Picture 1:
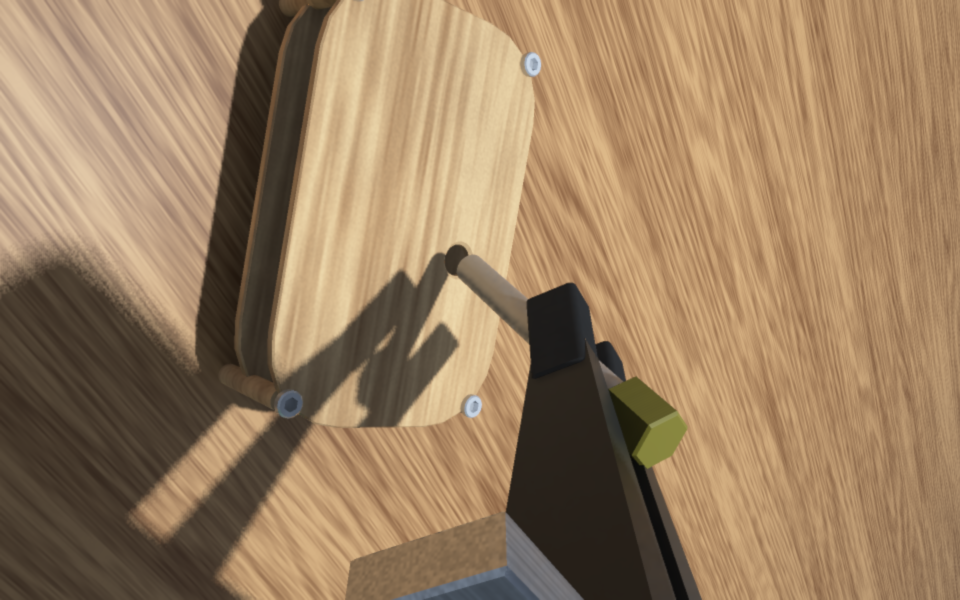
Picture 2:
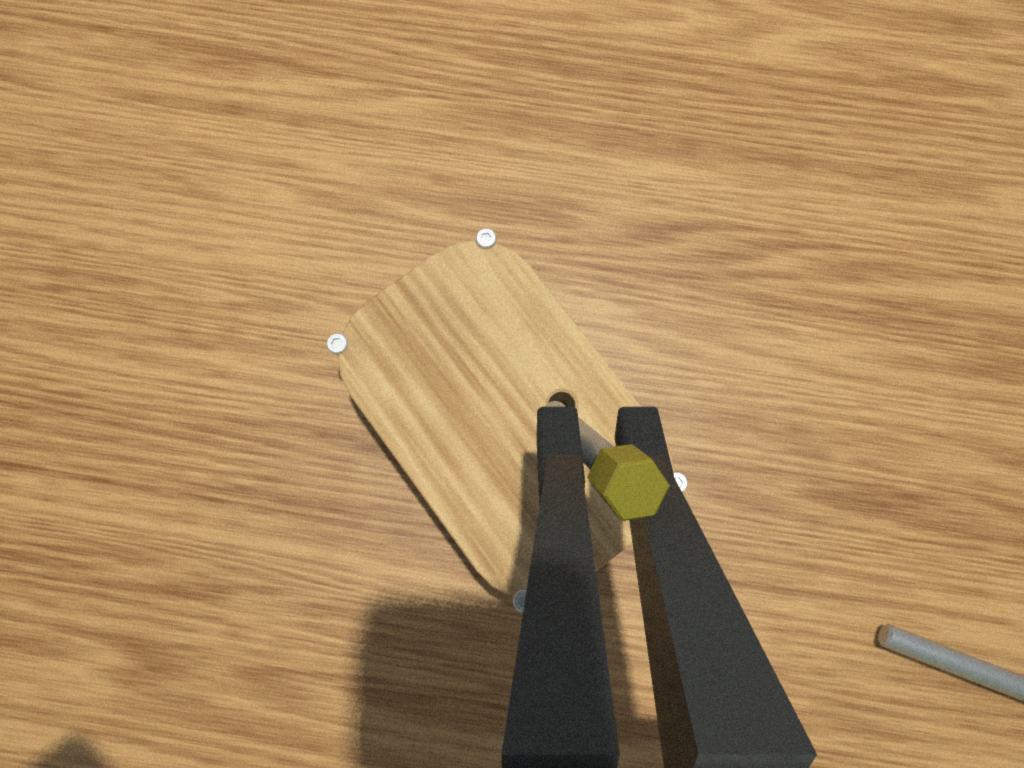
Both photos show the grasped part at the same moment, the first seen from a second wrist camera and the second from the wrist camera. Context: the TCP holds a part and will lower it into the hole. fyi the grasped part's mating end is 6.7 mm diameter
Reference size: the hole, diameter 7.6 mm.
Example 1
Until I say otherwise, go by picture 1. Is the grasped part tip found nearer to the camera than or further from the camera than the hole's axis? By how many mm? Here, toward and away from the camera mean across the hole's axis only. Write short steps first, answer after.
Tip at (468, 266), hole at (458, 260)
Gap along the axis ≈ 8.5 mm
Pushed straight in, it lands at (444, 262)
Its miss has a component of 14.1 px nearer to the camera
Scale that way ≈ 3.23 px/mm
Offset = 14.1 / 3.23 = 4.4 mm
Answer: 4.4 mm nearer
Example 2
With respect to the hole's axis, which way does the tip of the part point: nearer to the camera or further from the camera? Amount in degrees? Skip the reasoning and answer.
5° further
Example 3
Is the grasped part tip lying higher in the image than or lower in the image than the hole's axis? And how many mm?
1.0 mm lower
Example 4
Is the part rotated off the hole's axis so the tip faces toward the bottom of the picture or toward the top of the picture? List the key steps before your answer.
Tip at (468, 266)
50 mm back along its center line: (605, 390)
If it were straight, that would be at (651, 297)
The difference has a component of 100.1 px toward the bottom of the picture
At about 5.57 px/mm, that's 100.1 / 5.57 = 18.0 mm
Its back end leans asin(18.0 / 50) = 21° that way, so its tip points toward the top of the picture
Answer: up
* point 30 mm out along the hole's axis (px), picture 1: (551, 275)
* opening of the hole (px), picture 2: (562, 404)
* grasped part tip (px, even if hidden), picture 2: (553, 413)
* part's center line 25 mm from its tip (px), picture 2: (578, 435)
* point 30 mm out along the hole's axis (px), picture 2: (572, 385)
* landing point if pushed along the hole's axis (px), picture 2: (551, 417)
